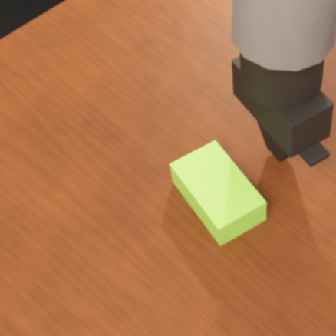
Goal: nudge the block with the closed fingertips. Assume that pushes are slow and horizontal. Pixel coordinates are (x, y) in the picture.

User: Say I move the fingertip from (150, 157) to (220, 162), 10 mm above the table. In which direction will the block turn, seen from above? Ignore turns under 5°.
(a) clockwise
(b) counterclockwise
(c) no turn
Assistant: a
